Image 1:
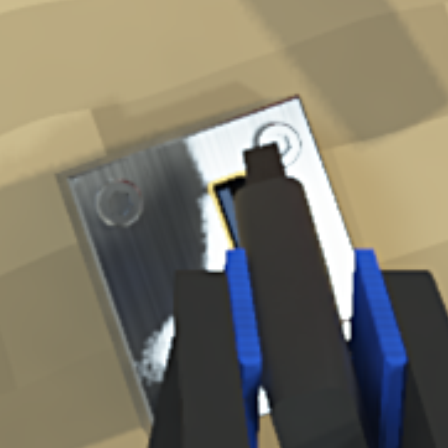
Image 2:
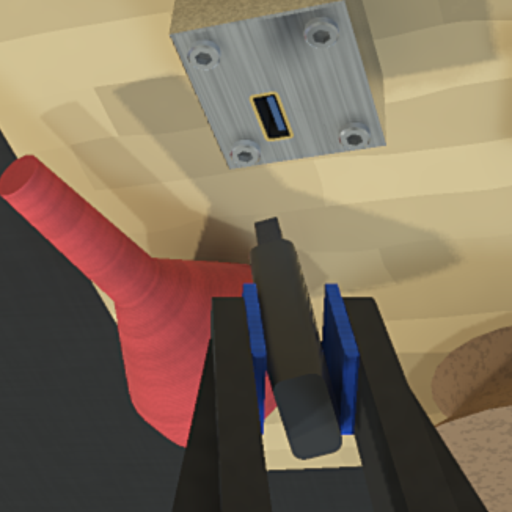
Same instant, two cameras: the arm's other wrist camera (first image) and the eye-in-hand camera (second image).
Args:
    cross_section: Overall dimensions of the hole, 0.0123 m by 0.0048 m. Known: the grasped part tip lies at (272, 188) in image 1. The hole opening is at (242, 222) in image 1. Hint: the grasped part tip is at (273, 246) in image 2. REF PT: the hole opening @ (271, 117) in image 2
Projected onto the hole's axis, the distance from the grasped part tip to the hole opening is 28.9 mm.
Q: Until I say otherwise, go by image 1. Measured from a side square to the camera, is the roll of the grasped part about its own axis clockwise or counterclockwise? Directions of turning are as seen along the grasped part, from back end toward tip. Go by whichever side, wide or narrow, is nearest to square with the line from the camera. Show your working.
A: Across its tip, its midline runs from (253, 193) to (290, 183)
Square to the camera, that would run from (253, 191) to (290, 184)
So it's rolled about 5° counterclockwise
Final answer: Counterclockwise
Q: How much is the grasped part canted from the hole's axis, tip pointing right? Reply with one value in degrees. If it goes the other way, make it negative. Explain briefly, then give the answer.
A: Tip at (272, 188)
30 mm back along its center line: (299, 323)
If it were straight, that would be at (334, 196)
The difference has a component of 29.9 px left
At about 9.76 px/mm, that's 29.9 / 9.76 = 3.1 mm
Its back end leans asin(3.1 / 30) = 6° that way, so its tip points right
Final answer: 6
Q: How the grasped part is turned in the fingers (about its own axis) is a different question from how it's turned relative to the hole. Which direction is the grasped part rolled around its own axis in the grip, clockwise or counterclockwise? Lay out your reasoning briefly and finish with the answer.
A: Across its tip, its midline runs from (253, 193) to (290, 183)
Square in the fingers, that would run from (253, 188) to (291, 188)
So it's rolled about 17° counterclockwise
Final answer: Counterclockwise
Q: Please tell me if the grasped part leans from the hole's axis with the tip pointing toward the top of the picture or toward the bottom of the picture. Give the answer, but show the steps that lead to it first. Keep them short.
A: Tip at (272, 188)
30 mm back along its center line: (299, 323)
If it were straight, that would be at (334, 196)
The difference has a component of 128.7 px toward the bottom of the picture
At about 10.1 px/mm, that's 128.7 / 10.1 = 12.7 mm
Its back end leans asin(12.7 / 30) = 25° that way, so its tip points toward the top of the picture
Final answer: Up
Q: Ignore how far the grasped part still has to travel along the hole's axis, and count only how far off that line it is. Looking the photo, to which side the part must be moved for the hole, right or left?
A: Right
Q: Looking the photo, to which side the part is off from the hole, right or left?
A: Left
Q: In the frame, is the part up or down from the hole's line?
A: It's up from the line in the frame.
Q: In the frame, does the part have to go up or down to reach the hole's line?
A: It has to go down in the frame.
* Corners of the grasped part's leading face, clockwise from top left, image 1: (240, 149), (277, 139), (303, 226), (267, 236)
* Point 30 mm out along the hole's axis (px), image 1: (291, 234)
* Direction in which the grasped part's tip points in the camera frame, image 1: [0.00, -0.33, 0.94]
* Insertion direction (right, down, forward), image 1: [-0.11, 0.10, 0.99]
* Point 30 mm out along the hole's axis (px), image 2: (264, 232)
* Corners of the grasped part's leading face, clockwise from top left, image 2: (253, 222), (276, 215), (293, 271), (270, 277)
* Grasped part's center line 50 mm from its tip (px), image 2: (306, 409)
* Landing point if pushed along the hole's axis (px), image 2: (279, 136)
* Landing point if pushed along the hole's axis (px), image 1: (227, 182)
